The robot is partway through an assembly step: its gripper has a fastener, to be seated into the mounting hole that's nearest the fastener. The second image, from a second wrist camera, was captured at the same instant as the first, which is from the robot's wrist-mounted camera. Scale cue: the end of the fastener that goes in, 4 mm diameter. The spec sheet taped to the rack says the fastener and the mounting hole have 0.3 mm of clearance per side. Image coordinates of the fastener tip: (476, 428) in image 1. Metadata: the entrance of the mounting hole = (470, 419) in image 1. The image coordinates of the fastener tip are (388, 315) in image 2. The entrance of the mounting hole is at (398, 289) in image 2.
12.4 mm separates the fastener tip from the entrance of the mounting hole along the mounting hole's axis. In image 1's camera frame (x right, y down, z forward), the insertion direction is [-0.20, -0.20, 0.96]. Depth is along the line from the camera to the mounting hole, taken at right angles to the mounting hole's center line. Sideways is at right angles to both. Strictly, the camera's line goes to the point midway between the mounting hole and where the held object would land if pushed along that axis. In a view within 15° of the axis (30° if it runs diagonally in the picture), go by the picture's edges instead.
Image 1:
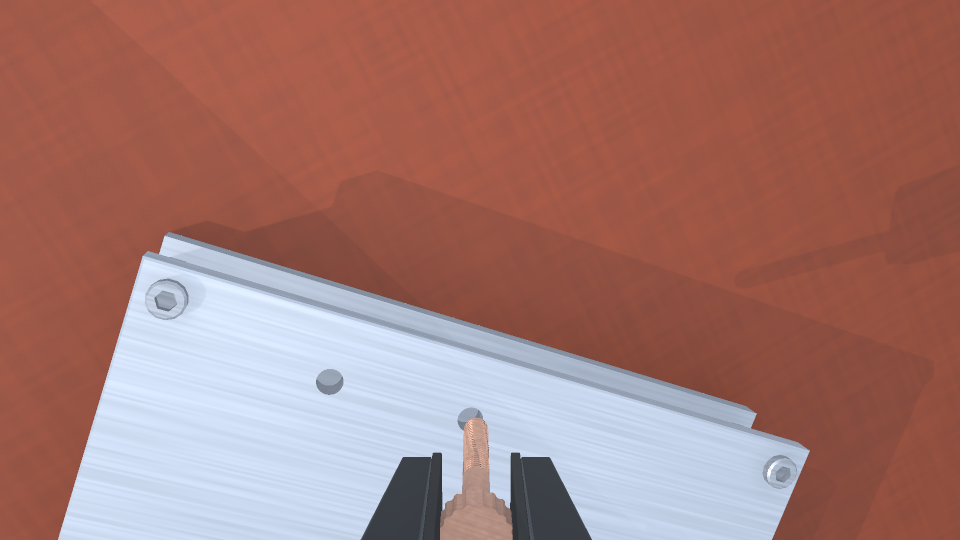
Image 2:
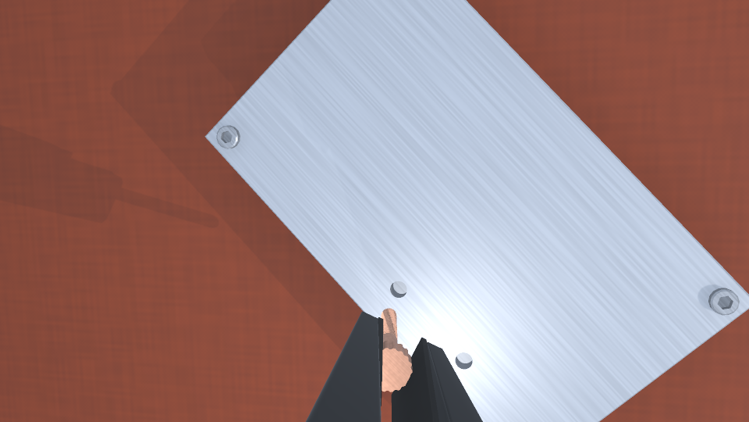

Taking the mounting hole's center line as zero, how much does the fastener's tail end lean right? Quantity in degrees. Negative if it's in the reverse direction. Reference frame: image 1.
-11
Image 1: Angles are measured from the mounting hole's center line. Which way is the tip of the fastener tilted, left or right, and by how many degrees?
Right, 11 degrees
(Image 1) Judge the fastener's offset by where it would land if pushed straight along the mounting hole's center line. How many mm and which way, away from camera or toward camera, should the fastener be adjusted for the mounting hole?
3.9 mm away from the camera.
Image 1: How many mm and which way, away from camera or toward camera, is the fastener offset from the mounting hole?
3.9 mm toward the camera.
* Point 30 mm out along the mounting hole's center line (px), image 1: (509, 497)
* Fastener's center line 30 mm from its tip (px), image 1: (476, 525)
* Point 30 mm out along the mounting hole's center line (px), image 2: (375, 319)
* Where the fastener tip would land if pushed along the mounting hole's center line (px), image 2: (397, 303)
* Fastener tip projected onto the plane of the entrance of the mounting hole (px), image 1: (462, 401)
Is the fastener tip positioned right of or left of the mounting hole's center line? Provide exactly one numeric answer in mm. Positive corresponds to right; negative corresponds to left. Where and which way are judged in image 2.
-0.3
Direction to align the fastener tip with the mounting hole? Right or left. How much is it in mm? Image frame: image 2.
Right, 0.3 mm
